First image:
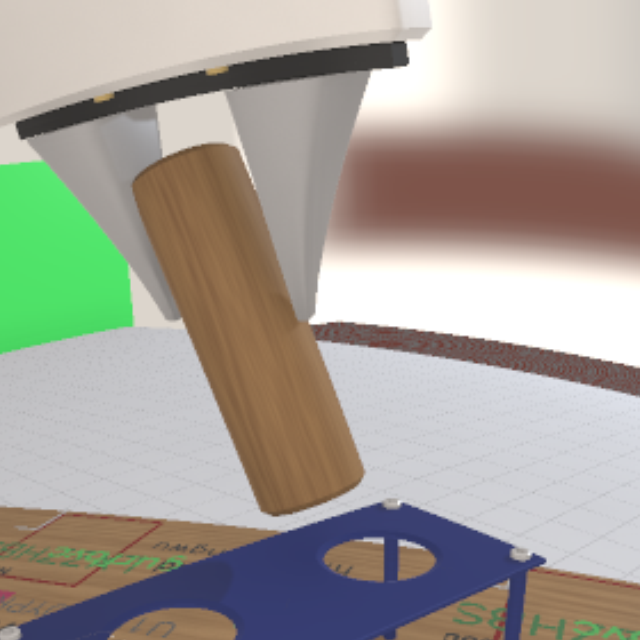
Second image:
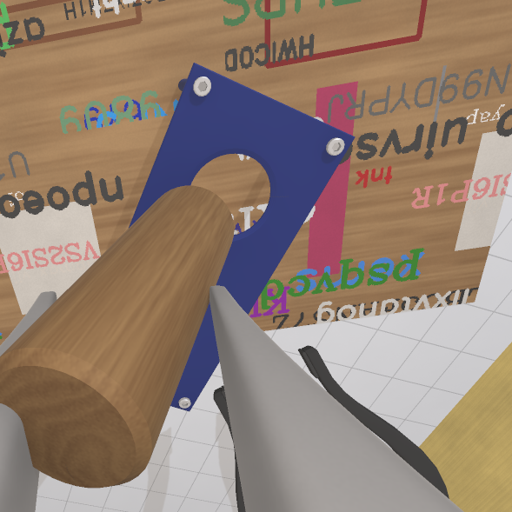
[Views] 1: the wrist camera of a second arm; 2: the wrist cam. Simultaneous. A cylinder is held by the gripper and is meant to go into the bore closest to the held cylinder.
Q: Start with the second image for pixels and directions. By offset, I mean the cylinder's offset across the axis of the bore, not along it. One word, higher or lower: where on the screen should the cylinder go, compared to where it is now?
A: higher

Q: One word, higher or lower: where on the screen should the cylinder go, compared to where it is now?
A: higher

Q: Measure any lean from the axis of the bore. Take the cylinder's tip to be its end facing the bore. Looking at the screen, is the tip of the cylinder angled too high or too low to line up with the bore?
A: Too high

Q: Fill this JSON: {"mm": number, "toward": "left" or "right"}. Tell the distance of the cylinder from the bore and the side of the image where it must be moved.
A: {"mm": 17.0, "toward": "right"}

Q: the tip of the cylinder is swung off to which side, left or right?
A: right

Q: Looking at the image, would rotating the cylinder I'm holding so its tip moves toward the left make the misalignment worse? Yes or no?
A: No
